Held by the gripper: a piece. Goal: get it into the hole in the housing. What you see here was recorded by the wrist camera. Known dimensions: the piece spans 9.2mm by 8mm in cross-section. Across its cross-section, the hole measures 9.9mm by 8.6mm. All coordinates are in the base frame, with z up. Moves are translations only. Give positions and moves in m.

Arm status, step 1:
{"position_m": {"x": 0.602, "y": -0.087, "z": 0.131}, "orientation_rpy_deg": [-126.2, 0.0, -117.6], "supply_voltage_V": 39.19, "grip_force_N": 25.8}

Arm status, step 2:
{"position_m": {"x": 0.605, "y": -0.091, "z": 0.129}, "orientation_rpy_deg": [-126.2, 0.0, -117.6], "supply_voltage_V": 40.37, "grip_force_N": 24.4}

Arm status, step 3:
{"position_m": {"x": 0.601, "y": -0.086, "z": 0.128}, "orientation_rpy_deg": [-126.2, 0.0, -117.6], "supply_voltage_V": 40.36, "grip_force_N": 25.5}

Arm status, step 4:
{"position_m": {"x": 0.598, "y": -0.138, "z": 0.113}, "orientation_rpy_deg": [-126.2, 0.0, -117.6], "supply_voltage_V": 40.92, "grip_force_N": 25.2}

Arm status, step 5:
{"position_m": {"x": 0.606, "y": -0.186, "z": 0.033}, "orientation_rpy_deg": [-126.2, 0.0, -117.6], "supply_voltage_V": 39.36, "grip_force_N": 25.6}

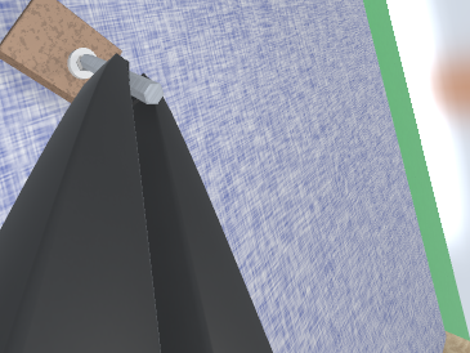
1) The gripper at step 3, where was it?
{"x": 0.601, "y": -0.086, "z": 0.128}

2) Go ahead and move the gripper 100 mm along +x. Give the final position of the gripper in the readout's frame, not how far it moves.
{"x": 0.706, "y": -0.186, "z": 0.033}

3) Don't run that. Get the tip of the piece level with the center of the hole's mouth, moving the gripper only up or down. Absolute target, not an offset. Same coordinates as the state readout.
{"x": 0.606, "y": -0.186, "z": 0.032}
